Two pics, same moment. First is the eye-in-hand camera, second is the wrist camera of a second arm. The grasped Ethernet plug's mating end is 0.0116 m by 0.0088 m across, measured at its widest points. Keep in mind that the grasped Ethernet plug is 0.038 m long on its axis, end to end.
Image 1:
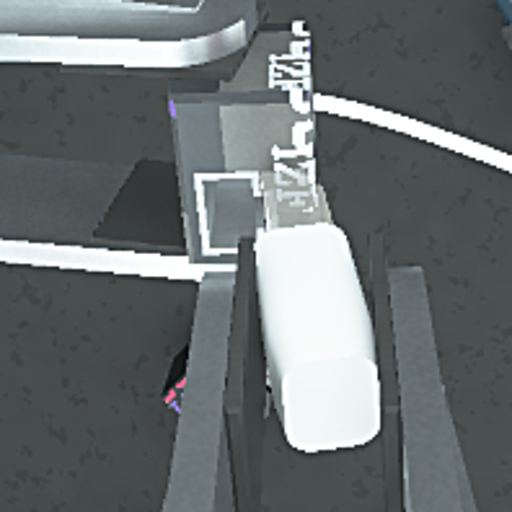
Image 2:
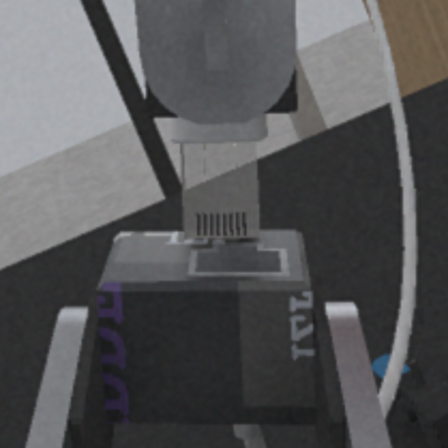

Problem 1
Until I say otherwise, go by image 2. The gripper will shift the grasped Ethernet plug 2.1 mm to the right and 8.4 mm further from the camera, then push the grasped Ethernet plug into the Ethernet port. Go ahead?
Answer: Not yet. That move goes the wrong way. Tilt the grasped Ethernet plug's tail end 9° nearer to the camera, pivoting on its tip. Move the grasped Ethernet plug 2.1 mm to the right and 8.4 mm nearer to the camera. Then slide it straight in.

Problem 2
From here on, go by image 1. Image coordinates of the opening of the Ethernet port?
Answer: (230, 213)

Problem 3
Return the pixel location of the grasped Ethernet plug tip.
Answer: (285, 202)

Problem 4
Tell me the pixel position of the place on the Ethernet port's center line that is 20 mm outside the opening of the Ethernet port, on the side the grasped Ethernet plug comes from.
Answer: (220, 309)

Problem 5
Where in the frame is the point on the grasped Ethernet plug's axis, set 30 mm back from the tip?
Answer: (320, 353)

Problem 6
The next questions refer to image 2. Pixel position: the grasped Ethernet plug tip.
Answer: (222, 234)

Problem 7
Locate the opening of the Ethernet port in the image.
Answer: (238, 262)

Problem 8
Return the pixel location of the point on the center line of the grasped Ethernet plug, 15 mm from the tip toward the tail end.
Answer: (218, 138)

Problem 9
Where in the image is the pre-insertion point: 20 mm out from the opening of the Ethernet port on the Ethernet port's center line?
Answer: (232, 130)

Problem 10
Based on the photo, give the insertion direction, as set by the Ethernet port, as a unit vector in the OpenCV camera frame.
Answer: [0.06, 0.99, 0.15]

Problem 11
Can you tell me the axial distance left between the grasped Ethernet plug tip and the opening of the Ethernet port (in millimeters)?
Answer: 1.0 mm

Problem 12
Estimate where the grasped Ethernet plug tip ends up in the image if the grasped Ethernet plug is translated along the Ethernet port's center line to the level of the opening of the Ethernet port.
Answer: (222, 239)

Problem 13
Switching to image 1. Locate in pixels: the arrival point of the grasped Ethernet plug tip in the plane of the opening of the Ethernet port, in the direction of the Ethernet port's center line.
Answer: (285, 198)

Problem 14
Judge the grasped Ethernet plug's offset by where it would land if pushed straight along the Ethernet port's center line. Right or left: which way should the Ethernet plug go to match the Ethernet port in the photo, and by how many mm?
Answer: Left, 7.9 mm

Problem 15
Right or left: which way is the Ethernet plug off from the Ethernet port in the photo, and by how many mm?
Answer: Right, 7.9 mm
